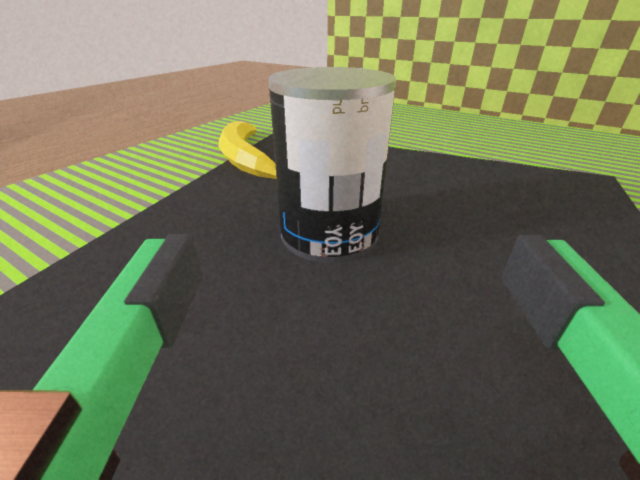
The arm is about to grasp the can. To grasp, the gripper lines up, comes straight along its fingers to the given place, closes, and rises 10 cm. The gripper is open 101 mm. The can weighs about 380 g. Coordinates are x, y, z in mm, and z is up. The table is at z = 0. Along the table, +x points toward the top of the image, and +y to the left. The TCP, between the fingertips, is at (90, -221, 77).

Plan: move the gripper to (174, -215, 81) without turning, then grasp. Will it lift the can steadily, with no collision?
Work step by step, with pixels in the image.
Open fingertips: (233, 151) and (425, 151)
Their height above the table: 81 mm
Way in: clear.
Between the pads: nothing. They close 8 mm short of it.
Answer: No.
